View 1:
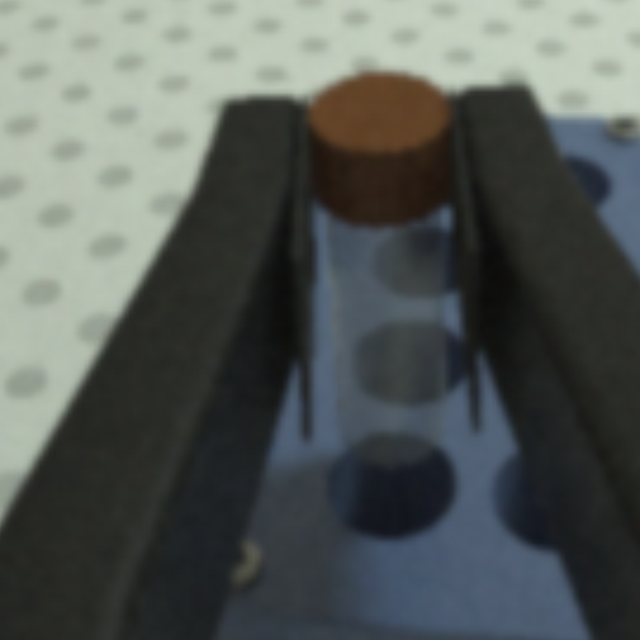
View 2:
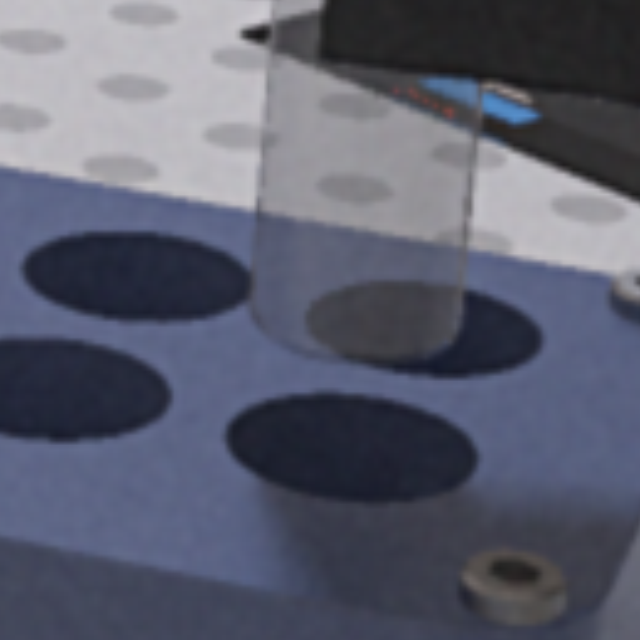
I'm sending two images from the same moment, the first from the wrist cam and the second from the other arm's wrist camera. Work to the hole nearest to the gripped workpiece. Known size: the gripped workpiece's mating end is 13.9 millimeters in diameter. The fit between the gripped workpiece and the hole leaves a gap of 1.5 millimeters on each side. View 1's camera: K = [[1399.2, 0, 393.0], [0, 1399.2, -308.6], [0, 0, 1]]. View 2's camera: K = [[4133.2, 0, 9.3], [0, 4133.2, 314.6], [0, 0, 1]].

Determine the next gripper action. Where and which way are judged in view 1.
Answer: It's lined up and straight, so slide it straight in.
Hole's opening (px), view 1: (392, 483)
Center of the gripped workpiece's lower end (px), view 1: (392, 426)
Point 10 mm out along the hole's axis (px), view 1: (389, 420)
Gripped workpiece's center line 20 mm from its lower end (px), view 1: (387, 294)
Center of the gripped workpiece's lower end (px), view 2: (353, 327)
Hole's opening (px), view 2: (351, 446)
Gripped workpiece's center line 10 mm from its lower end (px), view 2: (365, 186)
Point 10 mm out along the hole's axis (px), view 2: (365, 308)
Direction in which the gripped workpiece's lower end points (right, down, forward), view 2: [-0.05, 0.92, 0.40]
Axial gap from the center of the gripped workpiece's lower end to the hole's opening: 8 mm
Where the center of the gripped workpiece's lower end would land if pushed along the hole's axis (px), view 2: (341, 442)
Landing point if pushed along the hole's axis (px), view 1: (394, 478)
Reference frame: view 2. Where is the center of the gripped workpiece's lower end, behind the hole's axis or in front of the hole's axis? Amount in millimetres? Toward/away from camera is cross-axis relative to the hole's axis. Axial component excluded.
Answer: 0 mm
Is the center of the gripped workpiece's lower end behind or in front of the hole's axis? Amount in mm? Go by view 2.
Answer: 0 mm
